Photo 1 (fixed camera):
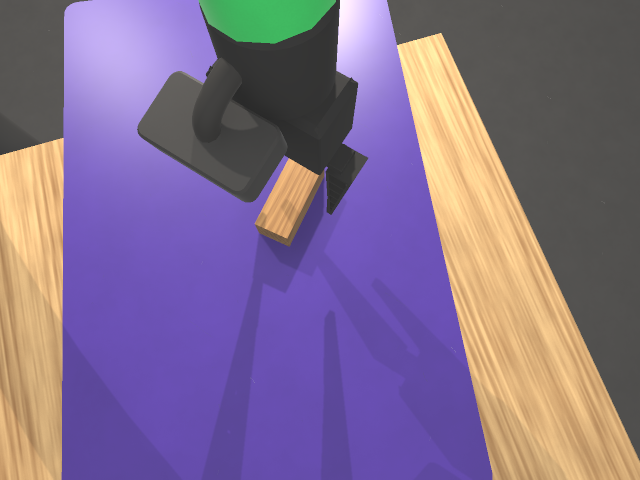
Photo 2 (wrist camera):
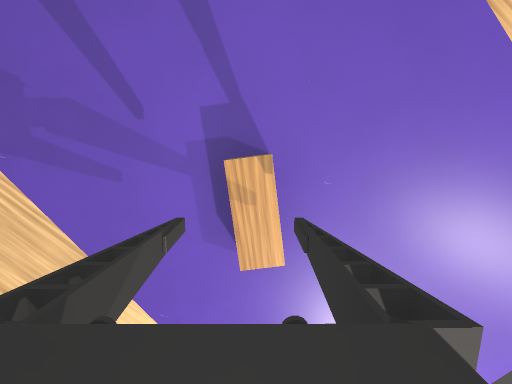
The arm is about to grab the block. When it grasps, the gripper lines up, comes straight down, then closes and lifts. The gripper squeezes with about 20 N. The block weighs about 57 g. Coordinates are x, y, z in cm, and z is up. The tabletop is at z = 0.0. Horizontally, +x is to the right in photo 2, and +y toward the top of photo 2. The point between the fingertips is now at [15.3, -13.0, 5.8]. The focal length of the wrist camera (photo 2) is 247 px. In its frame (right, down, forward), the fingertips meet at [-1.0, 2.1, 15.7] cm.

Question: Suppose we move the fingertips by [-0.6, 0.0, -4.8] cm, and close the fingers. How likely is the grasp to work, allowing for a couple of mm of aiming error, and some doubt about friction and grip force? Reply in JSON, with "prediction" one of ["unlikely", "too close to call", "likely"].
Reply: {"prediction": "too close to call"}

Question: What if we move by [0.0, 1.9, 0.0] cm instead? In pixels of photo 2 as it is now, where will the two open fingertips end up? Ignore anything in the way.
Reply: [183, 194] and [294, 194]

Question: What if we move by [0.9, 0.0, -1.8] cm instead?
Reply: [205, 216] and [302, 216]

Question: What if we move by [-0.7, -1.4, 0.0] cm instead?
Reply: [176, 244] and [283, 244]

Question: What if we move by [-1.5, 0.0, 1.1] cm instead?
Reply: [153, 230] and [270, 230]

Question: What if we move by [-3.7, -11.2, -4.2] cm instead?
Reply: [162, 333] and [241, 332]

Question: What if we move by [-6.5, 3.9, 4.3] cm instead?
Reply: [3, 167] and [161, 167]

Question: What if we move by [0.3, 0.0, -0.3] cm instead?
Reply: [191, 223] and [298, 223]

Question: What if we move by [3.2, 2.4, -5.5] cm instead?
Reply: [240, 177] and [323, 177]
